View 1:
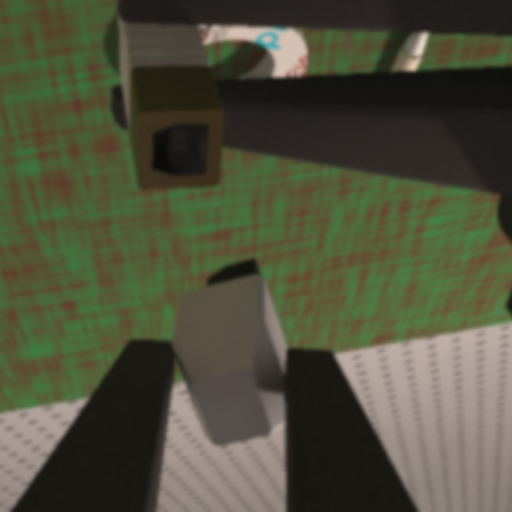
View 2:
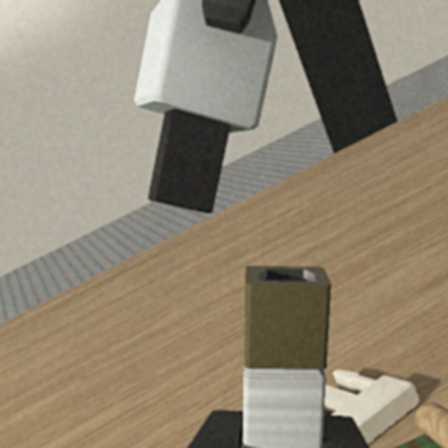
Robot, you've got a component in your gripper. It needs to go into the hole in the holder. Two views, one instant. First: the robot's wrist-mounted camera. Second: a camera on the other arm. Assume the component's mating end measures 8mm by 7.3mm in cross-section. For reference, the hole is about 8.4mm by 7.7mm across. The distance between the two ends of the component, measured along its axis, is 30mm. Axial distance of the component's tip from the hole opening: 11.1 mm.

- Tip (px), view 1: [238, 288]
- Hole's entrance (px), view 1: [180, 150]
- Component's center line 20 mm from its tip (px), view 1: [234, 362]
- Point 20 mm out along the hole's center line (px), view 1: [198, 236]
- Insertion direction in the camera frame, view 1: [-0.13, -0.60, 0.79]
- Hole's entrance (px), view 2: [286, 275]
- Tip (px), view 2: [176, 206]
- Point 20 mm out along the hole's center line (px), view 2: [291, 137]
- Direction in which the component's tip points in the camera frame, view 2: [-0.22, 0.96, 0.15]
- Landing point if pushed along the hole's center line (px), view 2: [177, 285]
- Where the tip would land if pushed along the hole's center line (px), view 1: [226, 241]

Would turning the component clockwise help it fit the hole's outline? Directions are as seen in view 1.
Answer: Yes.

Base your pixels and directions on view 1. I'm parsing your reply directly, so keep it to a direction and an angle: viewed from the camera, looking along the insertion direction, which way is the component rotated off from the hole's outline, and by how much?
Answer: counterclockwise 20°

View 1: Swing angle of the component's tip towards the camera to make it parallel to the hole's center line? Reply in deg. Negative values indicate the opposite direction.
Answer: 14

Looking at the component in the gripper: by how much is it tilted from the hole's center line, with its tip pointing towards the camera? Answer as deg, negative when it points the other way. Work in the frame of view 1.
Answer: -14

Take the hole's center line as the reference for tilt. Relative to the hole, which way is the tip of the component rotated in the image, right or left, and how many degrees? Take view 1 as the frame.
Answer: Right, 8 degrees

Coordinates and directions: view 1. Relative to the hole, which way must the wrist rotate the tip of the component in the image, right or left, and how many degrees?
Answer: Left, 8 degrees

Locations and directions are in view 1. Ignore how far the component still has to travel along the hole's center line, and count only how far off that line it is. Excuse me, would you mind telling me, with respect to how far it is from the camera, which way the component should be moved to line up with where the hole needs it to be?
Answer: Nearer the camera

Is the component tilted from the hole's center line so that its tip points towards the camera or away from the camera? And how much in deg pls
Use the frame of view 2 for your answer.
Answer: 11 degrees towards

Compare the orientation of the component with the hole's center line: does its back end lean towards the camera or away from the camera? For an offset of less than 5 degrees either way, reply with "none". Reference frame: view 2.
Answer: Away
